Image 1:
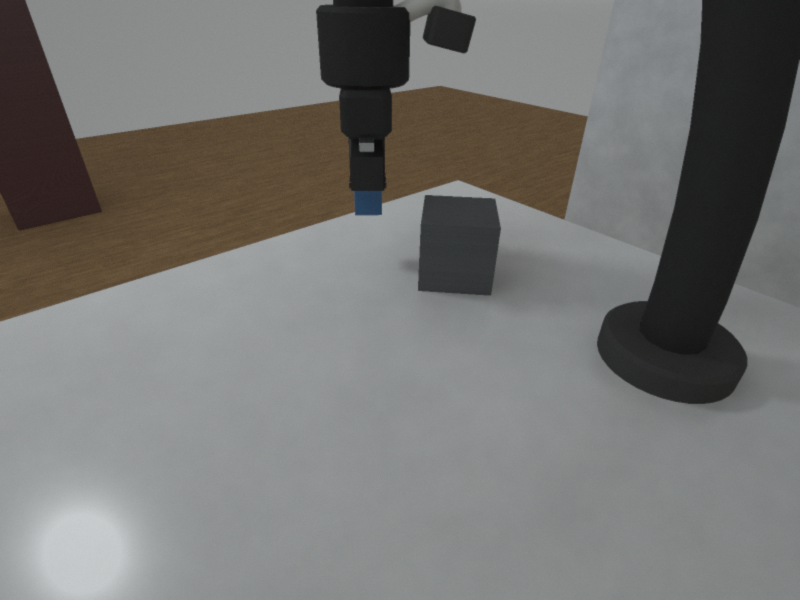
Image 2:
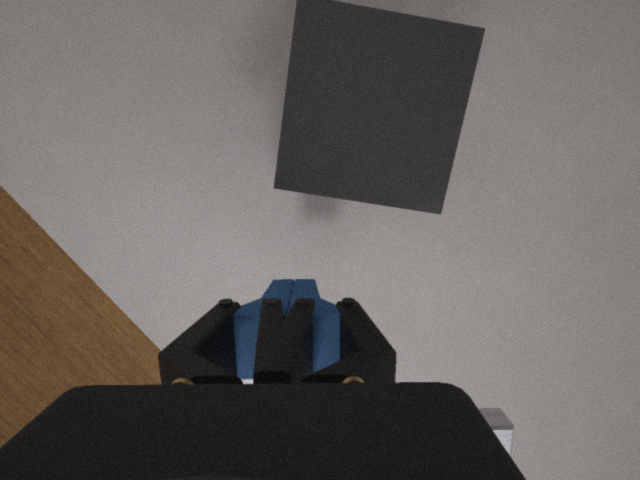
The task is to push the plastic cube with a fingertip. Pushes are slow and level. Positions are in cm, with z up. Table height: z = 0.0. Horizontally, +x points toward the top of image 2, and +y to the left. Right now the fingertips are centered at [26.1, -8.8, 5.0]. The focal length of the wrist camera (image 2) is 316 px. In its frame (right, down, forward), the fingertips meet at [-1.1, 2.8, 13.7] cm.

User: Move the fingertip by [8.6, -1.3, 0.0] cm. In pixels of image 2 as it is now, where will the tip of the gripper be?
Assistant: [325, 89]

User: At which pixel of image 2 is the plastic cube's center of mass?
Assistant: [361, 125]

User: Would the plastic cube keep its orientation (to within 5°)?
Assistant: No

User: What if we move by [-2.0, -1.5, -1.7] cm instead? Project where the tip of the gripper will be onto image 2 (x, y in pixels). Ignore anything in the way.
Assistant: [327, 327]
